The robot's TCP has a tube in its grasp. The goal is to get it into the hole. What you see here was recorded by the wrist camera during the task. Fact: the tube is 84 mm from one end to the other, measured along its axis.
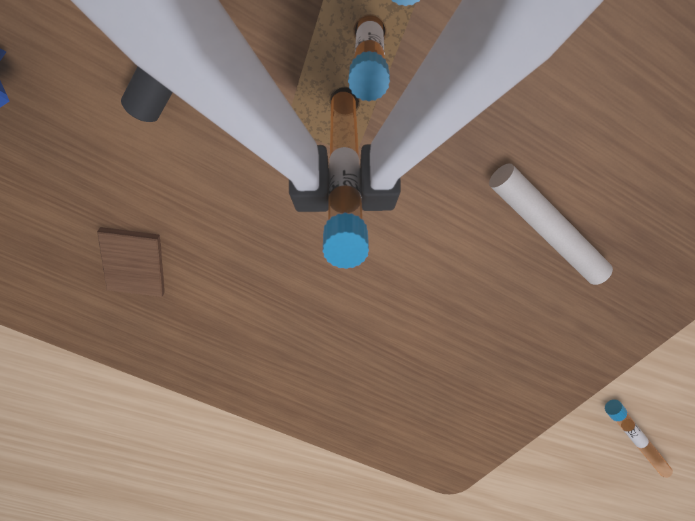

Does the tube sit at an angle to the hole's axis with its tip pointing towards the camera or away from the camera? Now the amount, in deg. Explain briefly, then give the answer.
Tip at [343, 102]
50 mm back along its center line: [344, 176]
If it were straight, that would be at [335, 170]
The difference has a component of 4.3 px away from the camera
At about 3.26 px/mm, that's 4.3 / 3.26 = 1.3 mm
Its rear end leans asin(1.3 / 50) = 1° that way, so its tip points towards the camera
So: Towards, 1°
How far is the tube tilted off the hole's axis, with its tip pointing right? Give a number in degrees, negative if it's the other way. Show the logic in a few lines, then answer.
Tip at [343, 102]
50 mm back along its center line: [344, 176]
If it were straight, that would be at [335, 170]
The difference has a component of 9.8 px right
At about 3.65 px/mm, that's 9.8 / 3.65 = 2.7 mm
Its rear end leans asin(2.7 / 50) = 3° that way, so its tip points left
So: -3
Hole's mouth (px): [344, 101]
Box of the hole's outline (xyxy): [330, 87, 358, 115]
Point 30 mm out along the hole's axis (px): [340, 138]
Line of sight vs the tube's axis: 23°
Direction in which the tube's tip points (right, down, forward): [-0.02, -0.62, 0.78]
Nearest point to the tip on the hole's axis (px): [344, 103]
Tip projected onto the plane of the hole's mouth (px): [343, 101]
